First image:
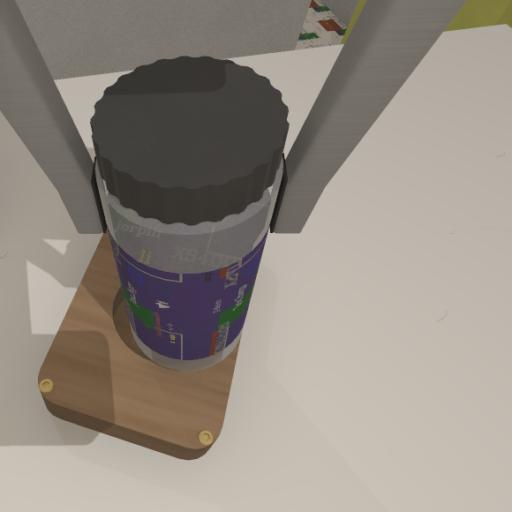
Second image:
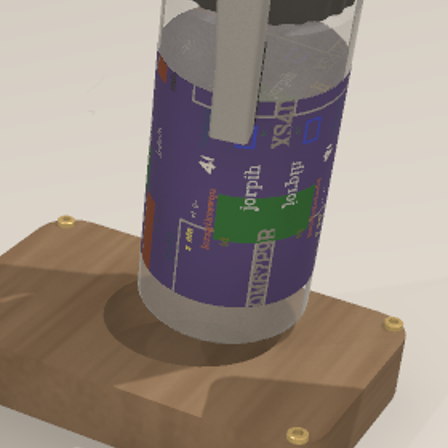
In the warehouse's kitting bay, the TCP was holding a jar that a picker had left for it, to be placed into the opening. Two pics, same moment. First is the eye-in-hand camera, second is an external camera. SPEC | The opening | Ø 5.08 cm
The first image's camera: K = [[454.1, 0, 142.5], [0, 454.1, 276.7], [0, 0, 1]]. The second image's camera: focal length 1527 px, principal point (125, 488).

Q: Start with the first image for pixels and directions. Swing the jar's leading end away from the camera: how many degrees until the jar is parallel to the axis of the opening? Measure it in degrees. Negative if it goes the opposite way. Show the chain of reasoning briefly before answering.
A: If it were straight, the jar would be seen about 30° from end-on
It's seen about 26° from end-on
Its upper end leans 30 - 26 = 4° closer to the camera, so its leading end points farther from the camera
So: -4
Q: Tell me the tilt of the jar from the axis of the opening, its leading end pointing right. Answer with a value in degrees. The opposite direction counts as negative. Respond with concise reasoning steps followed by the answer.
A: Leading end at (186, 319)
50 mm back along its center line: (186, 253)
If it were straight, that would be at (206, 248)
The difference has a component of 17.9 px left
At about 2.98 px/mm, that's 17.9 / 2.98 = 6.0 mm
Its upper end leans asin(6.0 / 50) = 7° that way, so its leading end points right
So: 7
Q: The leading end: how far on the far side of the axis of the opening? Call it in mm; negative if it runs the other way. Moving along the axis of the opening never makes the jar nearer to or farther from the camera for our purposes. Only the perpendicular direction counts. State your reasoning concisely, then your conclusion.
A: The first image: leading end at (186, 319), opening at (169, 311)
The second image: leading end at (222, 293), opening at (193, 317)
Let g be the gap along the axis, d the offset away from the first image's camera, and s the offset to the right in the first image
s ≈ 8.0 mm
In the first image it looks -1.6 mm out along the axis: 0.51 g + 0.86 d - 0.03 s = -1.6
In the second image it looks 7.4 mm out along the axis: 0.86 g + 0.19 d + 0.47 s = 7.4
Solving: g = 5.3 mm, d = -4.7 mm
So: -4.7
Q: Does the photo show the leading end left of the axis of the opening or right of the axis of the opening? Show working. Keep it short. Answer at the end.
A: Leading end at (186, 319), opening at (169, 311)
Gap along the axis ≈ 5.3 mm
Pushed straight in, it lands at (184, 325)
Its miss has a component of 18.1 px right
Scale that way ≈ 2.27 px/mm
Offset = 18.1 / 2.27 = 8.0 mm
So: right
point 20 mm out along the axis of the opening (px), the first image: (174, 287)
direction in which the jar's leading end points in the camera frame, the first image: [0.08, 0.52, 0.85]
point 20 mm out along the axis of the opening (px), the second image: (199, 254)
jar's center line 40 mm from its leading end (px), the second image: (238, 172)
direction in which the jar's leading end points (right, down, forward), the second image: [-0.06, 0.70, 0.71]
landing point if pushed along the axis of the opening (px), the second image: (220, 309)
